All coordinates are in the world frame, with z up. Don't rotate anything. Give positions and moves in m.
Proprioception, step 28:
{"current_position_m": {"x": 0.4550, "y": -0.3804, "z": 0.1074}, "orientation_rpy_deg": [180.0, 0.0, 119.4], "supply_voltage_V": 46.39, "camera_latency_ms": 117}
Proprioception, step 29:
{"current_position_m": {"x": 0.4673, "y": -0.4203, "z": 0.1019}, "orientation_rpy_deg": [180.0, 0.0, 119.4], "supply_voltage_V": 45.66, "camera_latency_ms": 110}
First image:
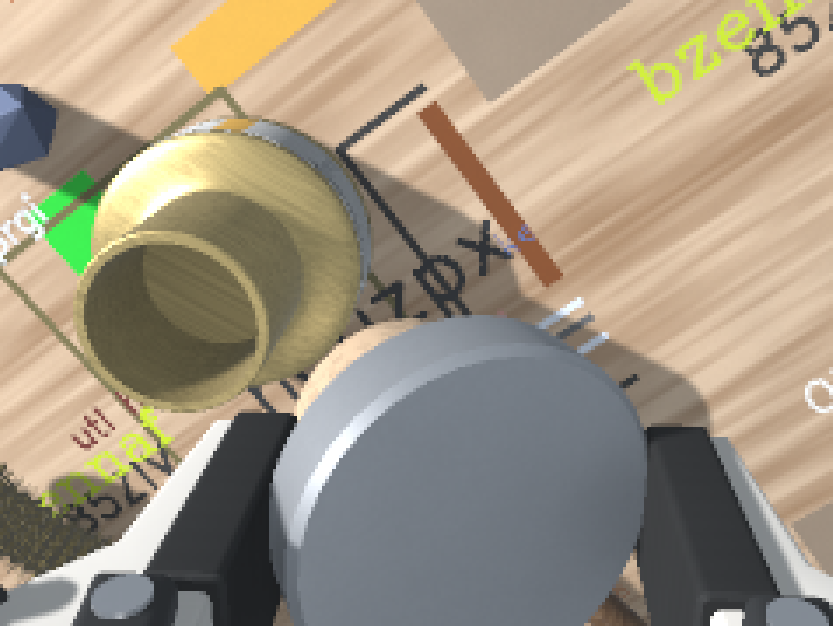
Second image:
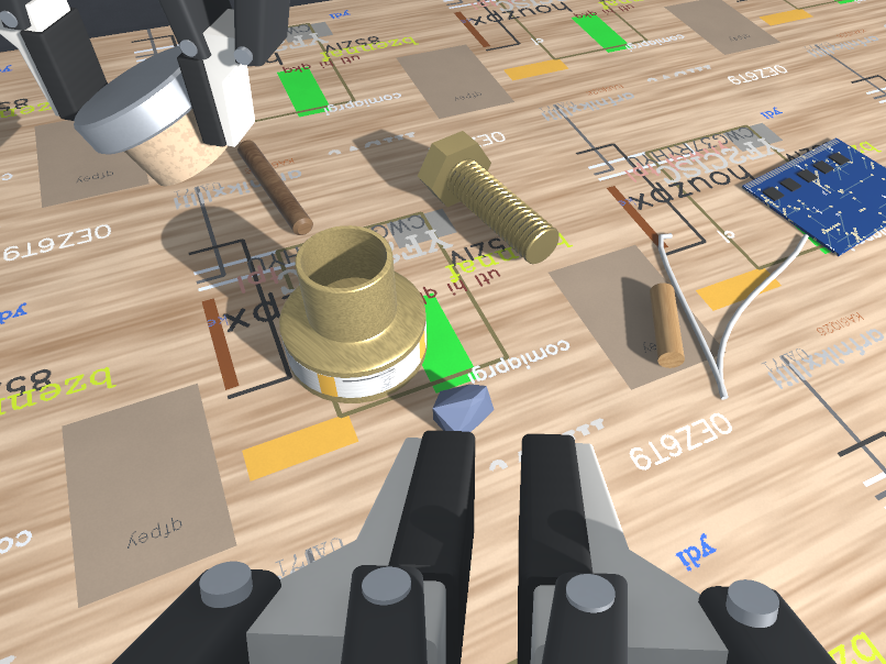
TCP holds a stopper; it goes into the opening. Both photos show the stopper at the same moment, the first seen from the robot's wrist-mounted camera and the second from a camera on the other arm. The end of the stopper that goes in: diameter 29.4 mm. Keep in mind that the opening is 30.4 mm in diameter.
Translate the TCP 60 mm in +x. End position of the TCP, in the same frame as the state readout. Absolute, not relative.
{"x": 0.5273, "y": -0.4203, "z": 0.1019}
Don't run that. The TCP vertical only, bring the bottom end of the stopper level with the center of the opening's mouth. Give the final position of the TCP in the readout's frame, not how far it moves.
{"x": 0.4673, "y": -0.4203, "z": 0.0636}
